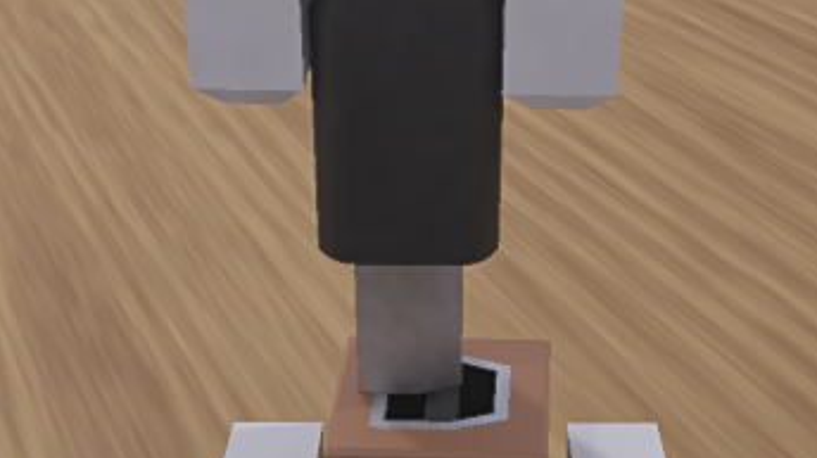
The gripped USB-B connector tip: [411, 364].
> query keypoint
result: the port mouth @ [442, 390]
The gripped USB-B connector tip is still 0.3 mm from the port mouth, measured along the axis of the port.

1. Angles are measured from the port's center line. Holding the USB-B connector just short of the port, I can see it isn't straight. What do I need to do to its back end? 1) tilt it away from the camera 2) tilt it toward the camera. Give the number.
1
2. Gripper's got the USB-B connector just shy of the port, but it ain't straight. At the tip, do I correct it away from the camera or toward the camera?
Toward
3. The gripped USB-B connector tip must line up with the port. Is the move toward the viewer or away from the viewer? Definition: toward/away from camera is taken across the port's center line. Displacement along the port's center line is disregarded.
toward
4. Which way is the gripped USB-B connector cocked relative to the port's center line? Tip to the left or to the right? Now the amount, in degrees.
1 degree left
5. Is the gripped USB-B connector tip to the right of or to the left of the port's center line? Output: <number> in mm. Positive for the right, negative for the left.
-2.2
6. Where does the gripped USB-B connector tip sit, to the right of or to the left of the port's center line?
left
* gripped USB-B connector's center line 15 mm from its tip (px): [409, 177]
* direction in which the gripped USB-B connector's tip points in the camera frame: [0.00, 0.81, 0.59]
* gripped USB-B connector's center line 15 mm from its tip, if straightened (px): [407, 173]
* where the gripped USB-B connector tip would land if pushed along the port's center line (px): [411, 368]
